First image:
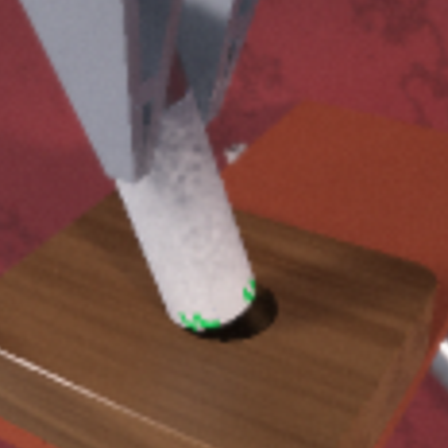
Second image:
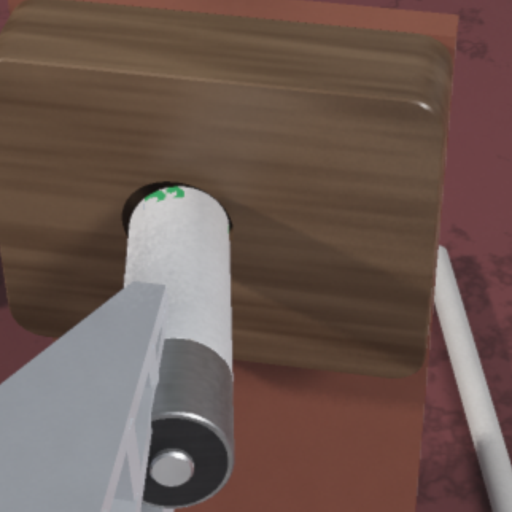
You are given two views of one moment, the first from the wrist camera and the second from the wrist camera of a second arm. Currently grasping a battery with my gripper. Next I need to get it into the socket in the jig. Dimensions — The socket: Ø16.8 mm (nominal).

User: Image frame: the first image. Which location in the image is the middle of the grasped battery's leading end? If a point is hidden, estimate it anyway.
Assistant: [212, 298]
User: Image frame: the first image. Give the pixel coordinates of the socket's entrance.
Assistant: [225, 307]
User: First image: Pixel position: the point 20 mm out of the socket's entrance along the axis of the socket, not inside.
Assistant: [224, 199]
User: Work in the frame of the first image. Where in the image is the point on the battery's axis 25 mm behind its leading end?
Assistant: [163, 165]
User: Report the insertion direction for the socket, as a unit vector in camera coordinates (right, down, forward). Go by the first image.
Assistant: [0.04, 0.87, 0.48]
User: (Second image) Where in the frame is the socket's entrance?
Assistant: [177, 226]
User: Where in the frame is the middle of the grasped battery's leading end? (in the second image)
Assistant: [179, 228]
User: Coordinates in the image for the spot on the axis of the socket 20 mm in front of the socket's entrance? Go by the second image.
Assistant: [144, 321]
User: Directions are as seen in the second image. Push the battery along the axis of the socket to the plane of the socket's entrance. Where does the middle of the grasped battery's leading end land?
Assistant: [183, 214]
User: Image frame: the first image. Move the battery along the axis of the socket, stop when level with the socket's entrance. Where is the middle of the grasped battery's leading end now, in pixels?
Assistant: [212, 313]
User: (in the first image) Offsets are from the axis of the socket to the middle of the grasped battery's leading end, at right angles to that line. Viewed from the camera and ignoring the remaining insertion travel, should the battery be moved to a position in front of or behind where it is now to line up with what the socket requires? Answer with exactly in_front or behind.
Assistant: behind
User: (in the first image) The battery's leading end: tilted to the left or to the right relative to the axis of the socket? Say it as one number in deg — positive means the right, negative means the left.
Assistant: 15
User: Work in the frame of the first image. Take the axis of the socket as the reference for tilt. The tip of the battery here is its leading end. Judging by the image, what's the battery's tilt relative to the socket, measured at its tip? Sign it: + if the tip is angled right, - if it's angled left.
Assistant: 15°
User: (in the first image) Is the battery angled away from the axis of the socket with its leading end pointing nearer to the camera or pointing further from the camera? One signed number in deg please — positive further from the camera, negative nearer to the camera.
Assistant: 1
